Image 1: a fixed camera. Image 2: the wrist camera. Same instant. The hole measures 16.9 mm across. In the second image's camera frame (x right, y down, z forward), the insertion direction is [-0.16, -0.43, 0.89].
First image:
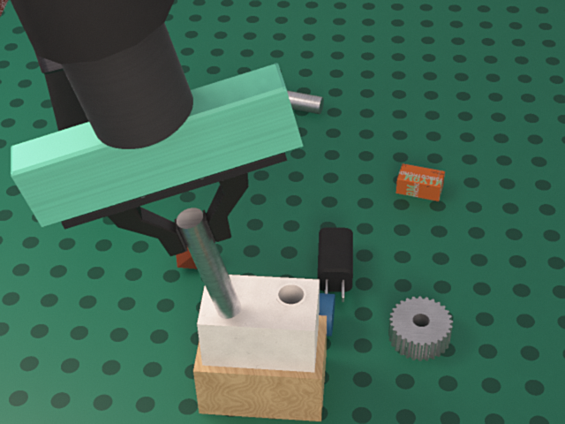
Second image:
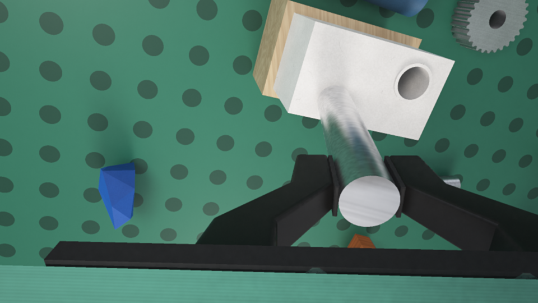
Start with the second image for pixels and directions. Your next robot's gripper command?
Swing the grasped peg's rear end 12 deg to the right, pivoting on its tip. Move the grasped peg 41.6 mm to the right and 6.5 mm toward the top of the picture. Then push it straight in.
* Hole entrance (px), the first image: (291, 294)
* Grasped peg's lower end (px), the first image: (229, 308)
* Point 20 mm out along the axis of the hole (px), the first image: (290, 273)
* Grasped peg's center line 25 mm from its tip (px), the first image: (218, 284)
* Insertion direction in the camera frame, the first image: [0.02, 0.72, 0.70]
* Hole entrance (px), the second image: (413, 83)
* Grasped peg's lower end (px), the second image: (334, 101)
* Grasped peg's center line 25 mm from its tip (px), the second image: (340, 120)
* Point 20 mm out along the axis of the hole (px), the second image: (436, 95)
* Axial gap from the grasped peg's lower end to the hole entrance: 2.7 mm
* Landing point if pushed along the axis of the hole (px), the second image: (332, 100)
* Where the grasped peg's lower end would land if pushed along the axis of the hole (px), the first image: (229, 311)
